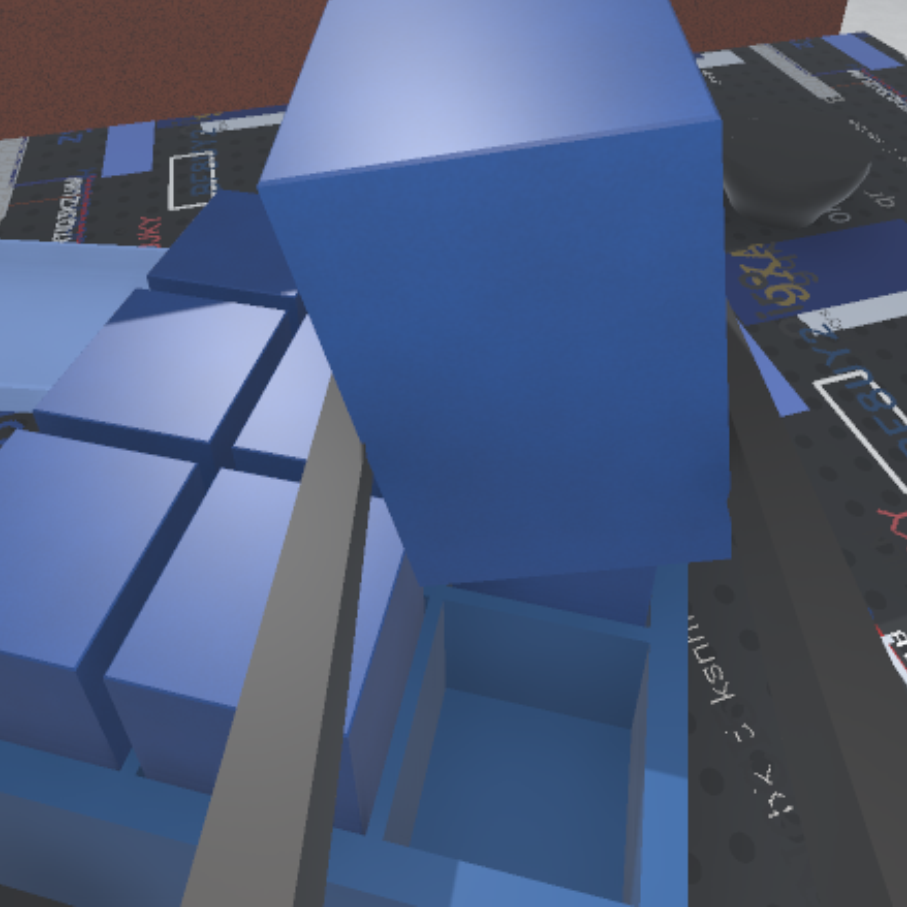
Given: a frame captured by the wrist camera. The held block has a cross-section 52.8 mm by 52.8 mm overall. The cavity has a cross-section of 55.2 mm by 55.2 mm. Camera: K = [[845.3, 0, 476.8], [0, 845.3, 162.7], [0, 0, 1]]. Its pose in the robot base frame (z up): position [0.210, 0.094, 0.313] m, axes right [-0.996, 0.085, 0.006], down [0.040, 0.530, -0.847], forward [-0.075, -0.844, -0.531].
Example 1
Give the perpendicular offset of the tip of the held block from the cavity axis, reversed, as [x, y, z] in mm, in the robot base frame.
[4.7, 11.2, 0.0]

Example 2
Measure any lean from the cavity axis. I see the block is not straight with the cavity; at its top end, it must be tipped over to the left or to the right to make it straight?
It must be tipped to the right.

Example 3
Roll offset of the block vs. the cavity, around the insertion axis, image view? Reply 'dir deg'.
ccw 11

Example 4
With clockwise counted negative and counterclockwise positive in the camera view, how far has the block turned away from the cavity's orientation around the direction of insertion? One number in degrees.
+11°

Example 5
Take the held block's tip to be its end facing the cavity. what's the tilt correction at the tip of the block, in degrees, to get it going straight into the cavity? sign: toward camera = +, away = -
+4°

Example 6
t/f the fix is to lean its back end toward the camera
false

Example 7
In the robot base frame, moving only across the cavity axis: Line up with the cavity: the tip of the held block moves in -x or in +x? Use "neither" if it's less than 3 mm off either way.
+x

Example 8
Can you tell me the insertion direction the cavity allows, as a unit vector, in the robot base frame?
[0.00, 0.00, -1.00]

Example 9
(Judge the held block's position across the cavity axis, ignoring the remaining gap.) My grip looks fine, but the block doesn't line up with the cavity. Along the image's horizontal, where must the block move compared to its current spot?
To the left of it.

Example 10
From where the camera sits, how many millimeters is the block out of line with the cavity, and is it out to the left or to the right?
2.0 mm, to the right

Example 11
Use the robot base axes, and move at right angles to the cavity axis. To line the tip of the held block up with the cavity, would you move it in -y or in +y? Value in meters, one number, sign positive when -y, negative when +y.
-0.0112

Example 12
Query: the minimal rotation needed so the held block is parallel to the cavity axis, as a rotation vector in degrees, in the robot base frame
[1, -11, 0]

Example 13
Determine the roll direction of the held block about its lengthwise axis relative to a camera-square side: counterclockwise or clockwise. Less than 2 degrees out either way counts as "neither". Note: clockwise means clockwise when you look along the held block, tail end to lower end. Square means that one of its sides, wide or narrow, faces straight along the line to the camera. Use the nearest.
Clockwise

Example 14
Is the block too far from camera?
Yes

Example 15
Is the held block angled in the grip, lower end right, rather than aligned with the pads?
Yes

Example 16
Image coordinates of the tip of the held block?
(561, 443)

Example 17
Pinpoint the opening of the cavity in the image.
(528, 732)

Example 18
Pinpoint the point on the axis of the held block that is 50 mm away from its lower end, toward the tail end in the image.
(522, 249)

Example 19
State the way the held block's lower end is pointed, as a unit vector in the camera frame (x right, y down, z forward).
[0.18, 0.81, 0.55]

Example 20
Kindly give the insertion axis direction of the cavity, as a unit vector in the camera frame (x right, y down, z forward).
[-0.01, 0.85, 0.53]

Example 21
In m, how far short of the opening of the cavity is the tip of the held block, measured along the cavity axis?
0.0889 m

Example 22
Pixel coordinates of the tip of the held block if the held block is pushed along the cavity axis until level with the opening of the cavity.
(540, 681)
